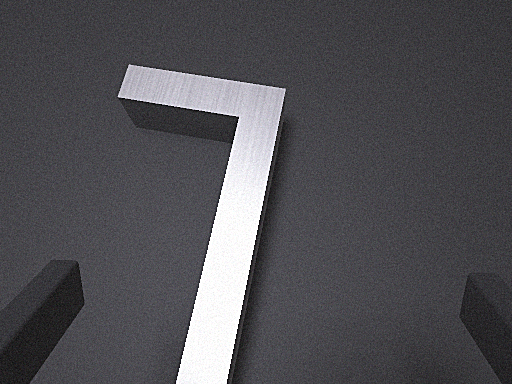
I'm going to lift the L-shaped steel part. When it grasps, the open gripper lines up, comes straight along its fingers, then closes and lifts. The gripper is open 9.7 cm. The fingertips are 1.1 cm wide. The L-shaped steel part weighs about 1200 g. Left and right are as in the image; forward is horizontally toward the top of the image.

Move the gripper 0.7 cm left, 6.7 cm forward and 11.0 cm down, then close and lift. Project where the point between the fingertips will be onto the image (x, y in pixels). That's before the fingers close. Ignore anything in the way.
[255, 189]

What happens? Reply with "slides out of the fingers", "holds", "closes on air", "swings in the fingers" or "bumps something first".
holds

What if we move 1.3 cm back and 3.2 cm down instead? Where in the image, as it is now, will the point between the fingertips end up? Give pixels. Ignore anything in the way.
[269, 343]

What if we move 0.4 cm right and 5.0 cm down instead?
[279, 306]
